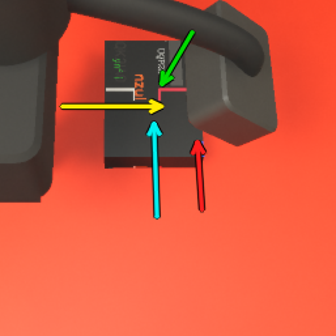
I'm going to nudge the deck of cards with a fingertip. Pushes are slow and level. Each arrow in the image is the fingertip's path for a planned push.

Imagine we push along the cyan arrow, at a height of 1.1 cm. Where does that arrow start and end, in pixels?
From (157, 216) to (154, 123)

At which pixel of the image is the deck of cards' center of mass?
(151, 102)

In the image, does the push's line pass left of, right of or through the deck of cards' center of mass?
Through it

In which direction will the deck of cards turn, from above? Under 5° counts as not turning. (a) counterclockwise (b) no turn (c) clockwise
b
